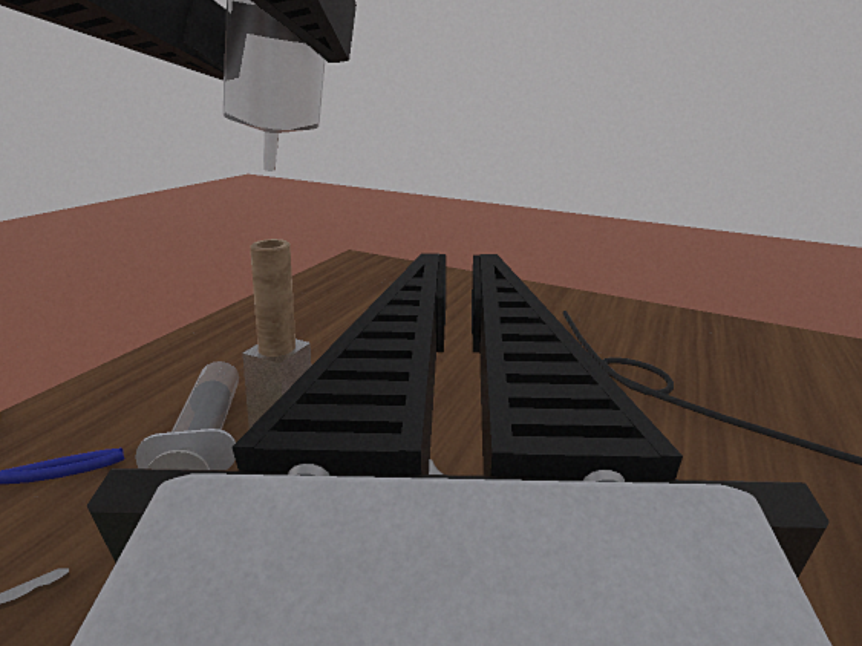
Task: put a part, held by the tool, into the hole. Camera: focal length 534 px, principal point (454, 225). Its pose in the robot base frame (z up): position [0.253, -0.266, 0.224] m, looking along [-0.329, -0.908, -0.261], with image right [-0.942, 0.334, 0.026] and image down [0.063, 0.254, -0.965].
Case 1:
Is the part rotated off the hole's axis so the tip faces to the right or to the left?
left
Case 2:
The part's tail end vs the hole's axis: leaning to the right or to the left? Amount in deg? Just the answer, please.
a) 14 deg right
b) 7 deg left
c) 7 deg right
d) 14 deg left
c
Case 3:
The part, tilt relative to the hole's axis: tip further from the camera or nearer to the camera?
further
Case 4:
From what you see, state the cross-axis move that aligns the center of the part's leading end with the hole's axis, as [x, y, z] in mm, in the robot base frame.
[1.0, -5.0, 0.0]
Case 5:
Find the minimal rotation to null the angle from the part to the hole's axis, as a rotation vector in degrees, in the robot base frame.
[7, 7, 0]
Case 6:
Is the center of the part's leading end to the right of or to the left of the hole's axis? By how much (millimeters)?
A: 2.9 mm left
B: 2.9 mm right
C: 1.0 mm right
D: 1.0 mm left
C
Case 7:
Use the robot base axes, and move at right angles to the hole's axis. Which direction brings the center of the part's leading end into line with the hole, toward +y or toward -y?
-y
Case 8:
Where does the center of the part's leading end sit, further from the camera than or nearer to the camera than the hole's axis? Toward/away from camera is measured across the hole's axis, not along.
nearer
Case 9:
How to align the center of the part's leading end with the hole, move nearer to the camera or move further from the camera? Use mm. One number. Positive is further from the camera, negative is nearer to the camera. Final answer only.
+5.0
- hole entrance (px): (270, 244)
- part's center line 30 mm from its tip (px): (277, 46)
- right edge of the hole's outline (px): (283, 243)
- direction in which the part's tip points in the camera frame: [-0.17, 0.93, 0.32]
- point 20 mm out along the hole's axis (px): (265, 170)
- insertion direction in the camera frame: [-0.03, 0.97, 0.26]
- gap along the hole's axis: 21.1 mm
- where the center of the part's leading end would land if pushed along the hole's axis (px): (274, 249)
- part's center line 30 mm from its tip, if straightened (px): (261, 44)
